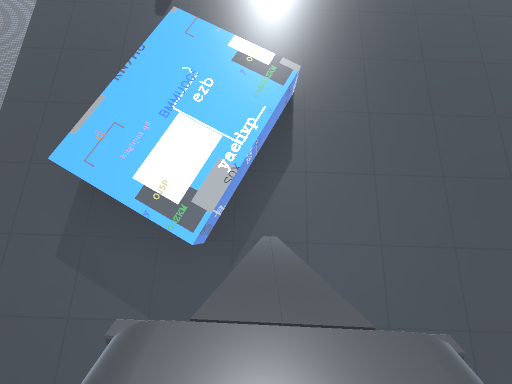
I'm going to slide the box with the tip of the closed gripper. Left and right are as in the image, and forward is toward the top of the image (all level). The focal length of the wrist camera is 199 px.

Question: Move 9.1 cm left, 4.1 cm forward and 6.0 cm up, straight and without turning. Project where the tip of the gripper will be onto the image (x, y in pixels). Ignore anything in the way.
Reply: (48, 136)

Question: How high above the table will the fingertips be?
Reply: 7.4 cm

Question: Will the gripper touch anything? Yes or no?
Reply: No
